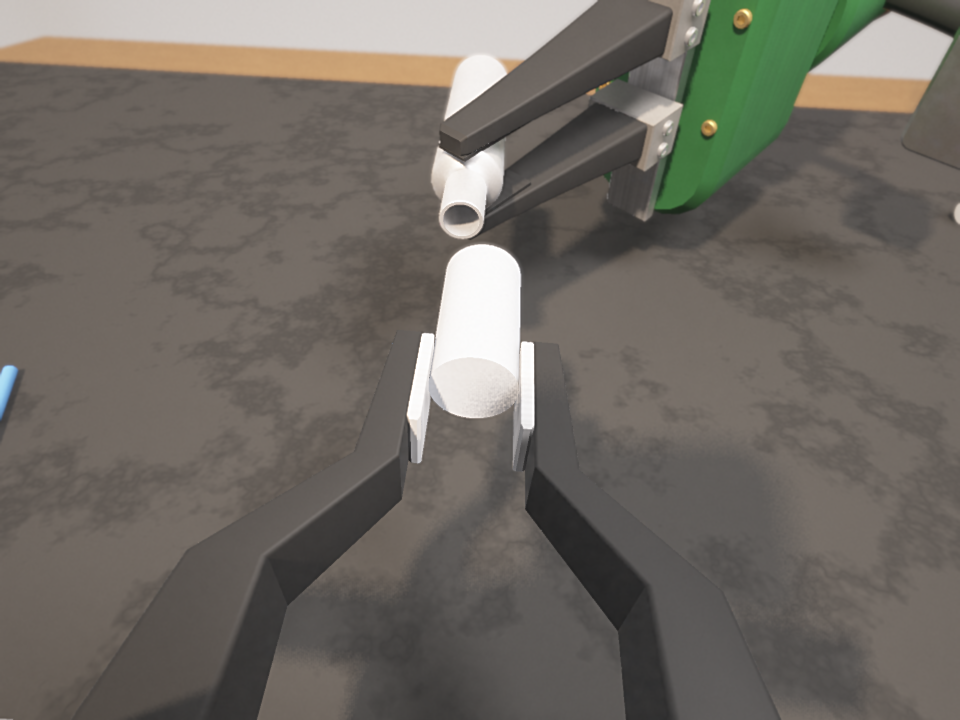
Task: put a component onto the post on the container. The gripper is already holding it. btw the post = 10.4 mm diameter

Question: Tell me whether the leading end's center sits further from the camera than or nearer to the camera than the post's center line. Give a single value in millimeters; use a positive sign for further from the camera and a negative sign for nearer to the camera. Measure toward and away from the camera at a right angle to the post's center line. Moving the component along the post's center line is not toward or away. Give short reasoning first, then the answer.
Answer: Leading end at (483, 275), post at (461, 220)
Gap along the axis ≈ 25.7 mm
Pushed straight on, it lands at (489, 206)
Its miss has a component of 17.6 px nearer to the camera
Scale that way ≈ 3.83 px/mm
Offset = 17.6 / 3.83 = 4.6 mm
=> -4.6
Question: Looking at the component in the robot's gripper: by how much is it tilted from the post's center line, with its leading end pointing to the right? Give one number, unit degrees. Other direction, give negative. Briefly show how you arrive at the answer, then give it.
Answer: Leading end at (483, 275)
20 mm back along its center line: (477, 346)
If it were straight, that would be at (477, 346)
The difference has a component of 0.0 px to the right
At about 5.85 px/mm, that's 0.0 / 5.85 = 0.0 mm
Its tail end leans asin(0.0 / 20) = 0° that way
=> 0
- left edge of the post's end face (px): (439, 217)
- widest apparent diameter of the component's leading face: 74 px
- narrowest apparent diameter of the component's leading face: 59 px
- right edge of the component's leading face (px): (519, 279)
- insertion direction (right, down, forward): [0.05, -0.70, 0.71]
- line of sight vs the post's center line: 32 degrees
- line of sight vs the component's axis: 37 degrees
